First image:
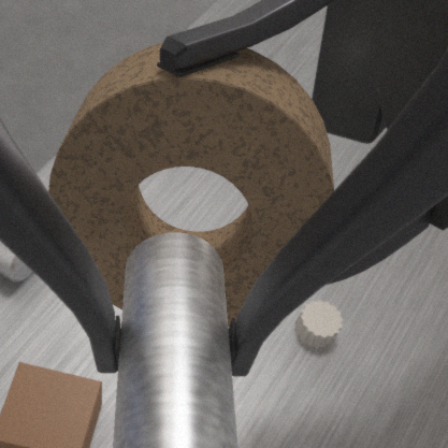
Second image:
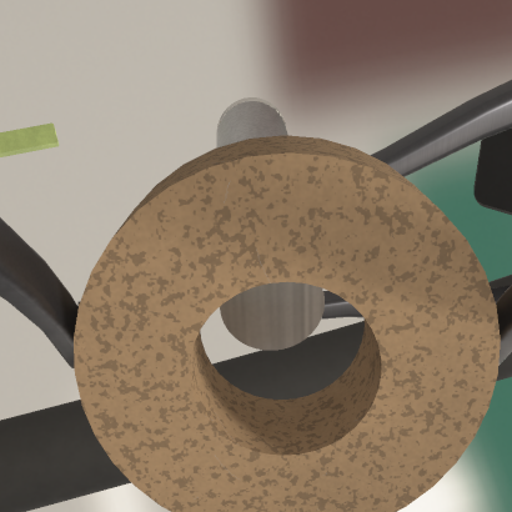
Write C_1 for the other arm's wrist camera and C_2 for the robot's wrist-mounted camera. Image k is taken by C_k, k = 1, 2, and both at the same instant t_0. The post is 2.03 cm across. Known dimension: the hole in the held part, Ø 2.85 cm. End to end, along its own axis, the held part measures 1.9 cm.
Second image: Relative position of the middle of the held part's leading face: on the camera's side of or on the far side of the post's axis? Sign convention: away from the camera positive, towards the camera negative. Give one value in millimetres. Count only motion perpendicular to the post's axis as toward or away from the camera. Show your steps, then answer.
The second image: leading end at [281, 327], post at [272, 305]
The first image: leading end at [187, 226], post at [174, 272]
Let g be the gap along the axis, d the offset away from the second image's camera, and s the offset to the right in the second image
s ≈ 1.2 mm
In the second image it looks 3.9 mm out along the axis: 0.46 g + 0.89 d - 0.01 s = 3.9
In the first image it looks 9.9 mm out along the axis: 0.66 g + 0.1 d + 0.75 s = 9.9
Solving: g = 14.1 mm, d = -2.9 mm
=> -2.9
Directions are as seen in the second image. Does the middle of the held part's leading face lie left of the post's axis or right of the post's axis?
right
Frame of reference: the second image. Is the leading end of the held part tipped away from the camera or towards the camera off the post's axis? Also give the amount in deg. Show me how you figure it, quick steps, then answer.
Leading end at [281, 327]
10 mm back along its center line: [283, 350]
If it were straight, that would be at [286, 357]
The difference has a component of 7.0 px towards the camera
At about 5.31 px/mm, that's 7.0 / 5.31 = 1.3 mm
Its rear end leans asin(1.3 / 10) = 7° that way, so its leading end points away from the camera
=> away, 7 deg
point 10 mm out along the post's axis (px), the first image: [174, 241]
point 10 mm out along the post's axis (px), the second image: [275, 330]
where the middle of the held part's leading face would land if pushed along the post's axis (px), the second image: [276, 291]
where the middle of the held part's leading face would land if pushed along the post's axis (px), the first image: [188, 269]
